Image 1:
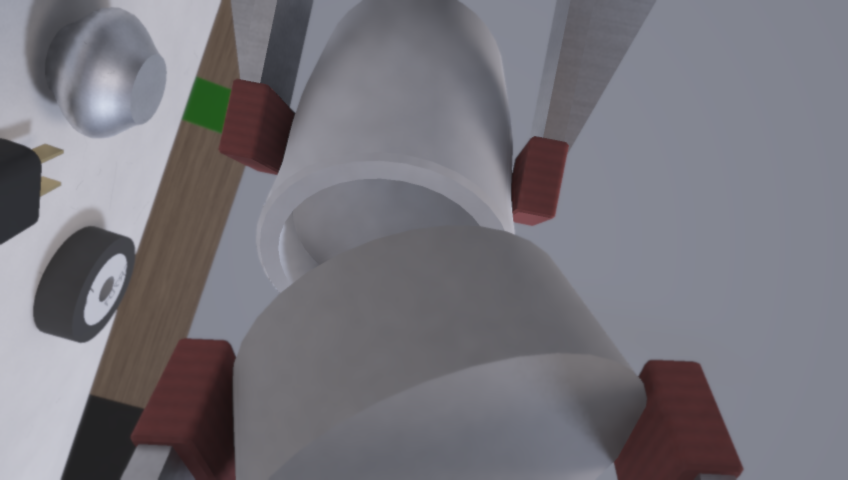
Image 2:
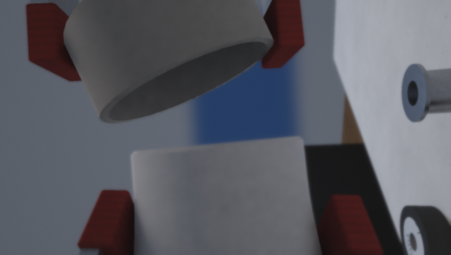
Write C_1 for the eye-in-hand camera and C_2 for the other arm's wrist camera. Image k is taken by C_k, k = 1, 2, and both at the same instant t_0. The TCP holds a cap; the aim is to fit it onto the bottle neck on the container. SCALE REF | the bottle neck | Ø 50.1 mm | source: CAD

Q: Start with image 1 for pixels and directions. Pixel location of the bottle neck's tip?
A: (385, 266)

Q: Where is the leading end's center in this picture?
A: (412, 357)

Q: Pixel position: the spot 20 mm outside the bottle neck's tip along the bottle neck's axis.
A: (372, 353)

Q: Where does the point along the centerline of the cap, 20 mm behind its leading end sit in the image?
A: (453, 471)

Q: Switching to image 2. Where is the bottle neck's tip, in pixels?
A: (217, 143)

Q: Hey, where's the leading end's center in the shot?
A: (191, 85)

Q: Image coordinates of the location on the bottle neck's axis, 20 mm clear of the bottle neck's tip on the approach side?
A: (211, 79)

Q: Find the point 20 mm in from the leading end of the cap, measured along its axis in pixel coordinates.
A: (164, 28)

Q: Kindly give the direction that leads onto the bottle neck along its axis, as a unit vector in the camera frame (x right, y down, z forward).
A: [0.09, 0.99, -0.06]

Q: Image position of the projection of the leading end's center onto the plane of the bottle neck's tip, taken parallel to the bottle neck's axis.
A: (196, 145)

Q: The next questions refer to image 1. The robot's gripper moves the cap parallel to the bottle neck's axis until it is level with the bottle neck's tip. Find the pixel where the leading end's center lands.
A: (419, 276)

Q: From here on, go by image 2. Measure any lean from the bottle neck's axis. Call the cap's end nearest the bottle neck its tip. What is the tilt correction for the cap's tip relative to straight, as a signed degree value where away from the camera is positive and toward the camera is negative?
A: -2°

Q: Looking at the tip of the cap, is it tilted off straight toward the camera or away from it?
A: Away

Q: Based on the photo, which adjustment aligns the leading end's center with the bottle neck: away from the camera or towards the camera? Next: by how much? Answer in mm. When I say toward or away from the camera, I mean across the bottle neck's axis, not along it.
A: Towards, 2.1 mm

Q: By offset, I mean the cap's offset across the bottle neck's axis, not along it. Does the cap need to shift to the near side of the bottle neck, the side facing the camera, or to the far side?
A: near

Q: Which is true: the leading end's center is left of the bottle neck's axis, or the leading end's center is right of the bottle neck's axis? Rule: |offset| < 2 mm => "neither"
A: Left

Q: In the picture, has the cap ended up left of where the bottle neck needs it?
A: Yes

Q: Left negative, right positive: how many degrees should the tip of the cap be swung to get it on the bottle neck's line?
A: -20°

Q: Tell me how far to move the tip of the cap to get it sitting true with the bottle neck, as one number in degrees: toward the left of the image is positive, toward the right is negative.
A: 20°

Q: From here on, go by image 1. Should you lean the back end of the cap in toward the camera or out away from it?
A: away

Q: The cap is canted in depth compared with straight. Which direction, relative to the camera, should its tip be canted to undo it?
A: Toward the camera

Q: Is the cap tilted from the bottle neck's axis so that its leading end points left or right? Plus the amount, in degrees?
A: Left, 20 deg

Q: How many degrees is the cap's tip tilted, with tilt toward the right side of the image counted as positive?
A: -20°
